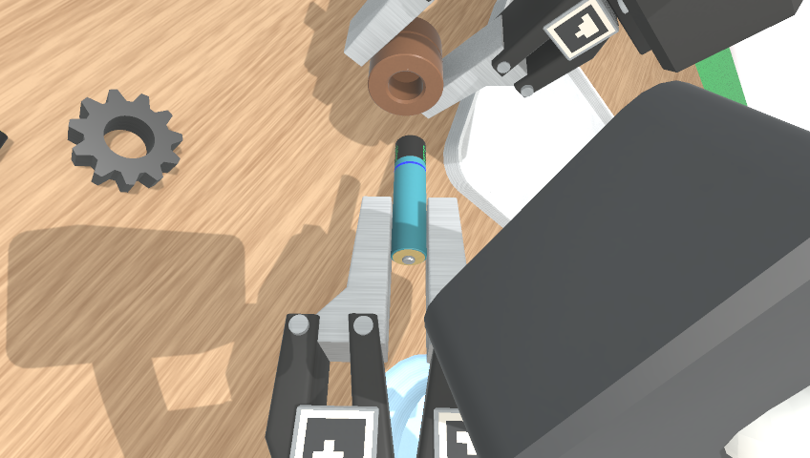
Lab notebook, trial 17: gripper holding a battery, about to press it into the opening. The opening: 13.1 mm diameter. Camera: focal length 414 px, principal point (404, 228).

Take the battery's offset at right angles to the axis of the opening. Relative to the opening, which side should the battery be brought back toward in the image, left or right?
Left
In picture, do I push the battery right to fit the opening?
No
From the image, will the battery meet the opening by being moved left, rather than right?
Yes
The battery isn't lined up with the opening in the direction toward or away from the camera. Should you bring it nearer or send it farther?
Nearer
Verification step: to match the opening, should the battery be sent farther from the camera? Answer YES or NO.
NO
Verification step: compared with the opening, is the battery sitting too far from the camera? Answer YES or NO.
YES
